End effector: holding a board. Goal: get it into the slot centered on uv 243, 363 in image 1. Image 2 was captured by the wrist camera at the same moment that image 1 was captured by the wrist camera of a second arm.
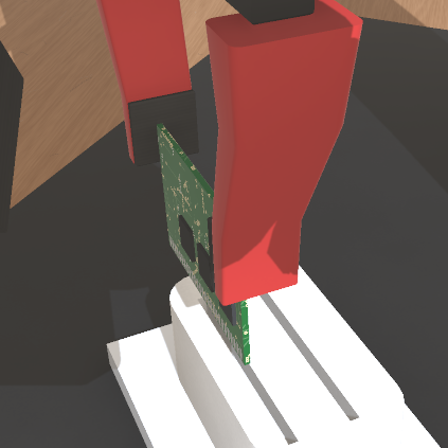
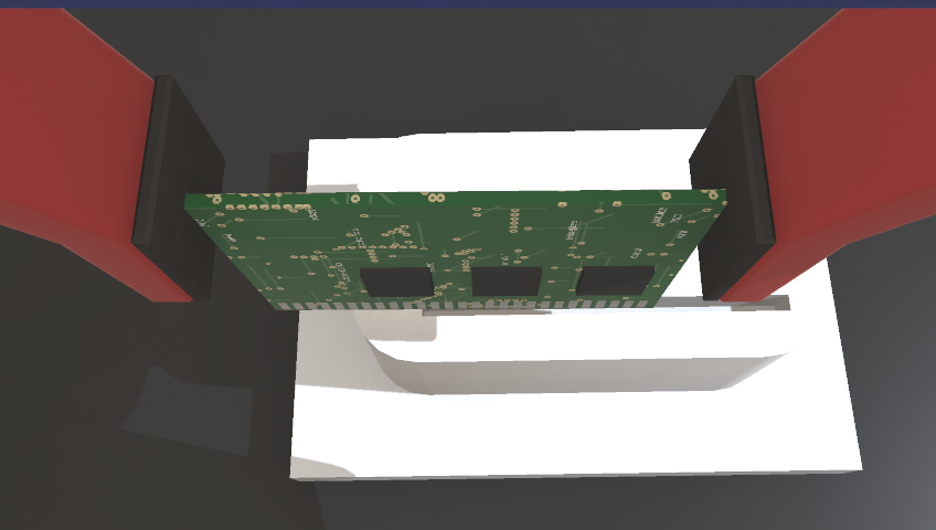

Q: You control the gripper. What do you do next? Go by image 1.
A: Shift the board 8 mm to the right and 20 mm toward the viewer. Then slide it straight in.
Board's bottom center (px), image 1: x=206, y=298
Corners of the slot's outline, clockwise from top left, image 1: x=197, y=299, x=205, y=296, x=298, y=441, x=288, y=445
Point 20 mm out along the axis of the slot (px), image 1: x=239, y=300
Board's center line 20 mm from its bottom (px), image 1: x=201, y=236
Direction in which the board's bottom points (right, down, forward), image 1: [0.02, 0.85, 0.53]
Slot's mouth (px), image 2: x=605, y=305
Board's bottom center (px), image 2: x=463, y=304
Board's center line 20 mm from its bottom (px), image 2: x=459, y=259
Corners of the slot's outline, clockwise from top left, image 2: x=422, y=300, x=788, y=294, x=790, y=310, x=421, y=316
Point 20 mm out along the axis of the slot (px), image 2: x=628, y=262
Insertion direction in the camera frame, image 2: [0.01, 0.33, 0.94]
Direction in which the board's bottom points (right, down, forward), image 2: [0.02, 0.33, 0.95]
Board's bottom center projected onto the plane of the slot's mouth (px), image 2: x=464, y=313
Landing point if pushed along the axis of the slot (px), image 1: x=207, y=312

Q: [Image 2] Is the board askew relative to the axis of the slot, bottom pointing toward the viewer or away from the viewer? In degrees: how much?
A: 0°

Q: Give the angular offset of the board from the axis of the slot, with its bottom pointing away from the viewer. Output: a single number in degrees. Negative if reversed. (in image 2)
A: 0
